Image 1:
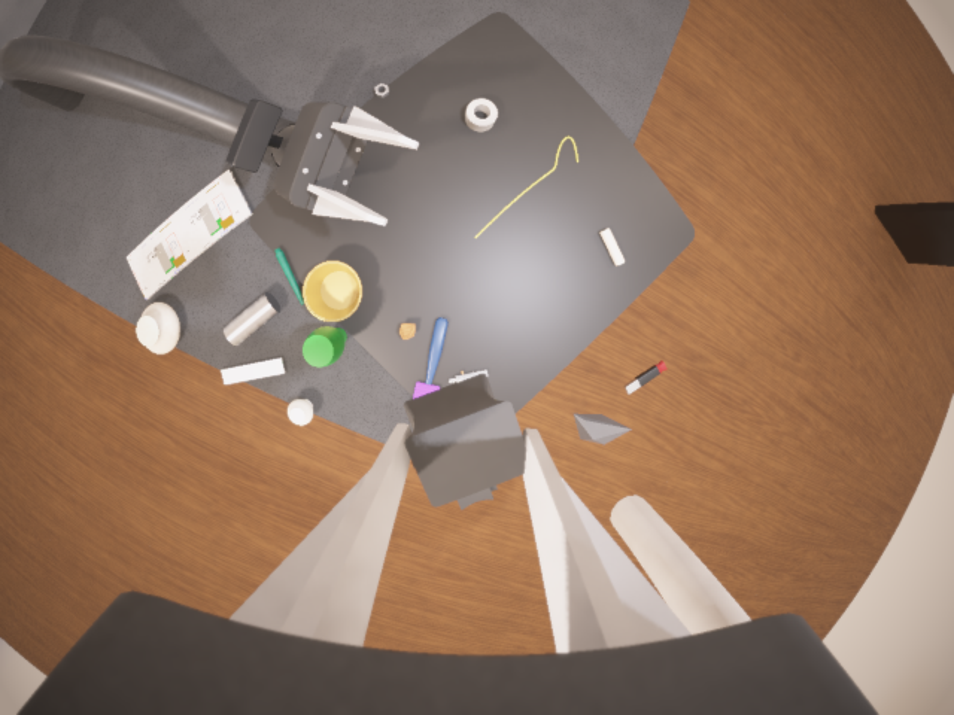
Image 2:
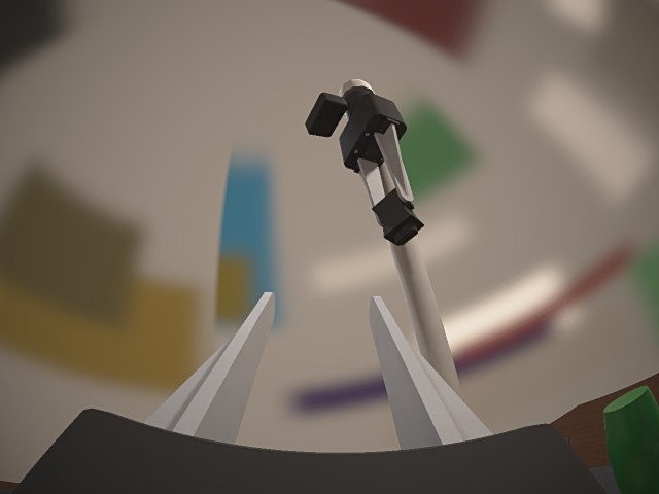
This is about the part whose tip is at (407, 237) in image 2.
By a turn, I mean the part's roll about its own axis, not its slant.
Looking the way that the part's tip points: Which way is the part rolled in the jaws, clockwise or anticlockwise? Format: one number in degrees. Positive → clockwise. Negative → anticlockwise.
-21

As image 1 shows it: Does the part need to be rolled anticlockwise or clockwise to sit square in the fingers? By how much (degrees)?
clockwise, 21°

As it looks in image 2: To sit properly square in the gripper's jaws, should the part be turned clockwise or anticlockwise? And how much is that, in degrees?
anticlockwise, 21°
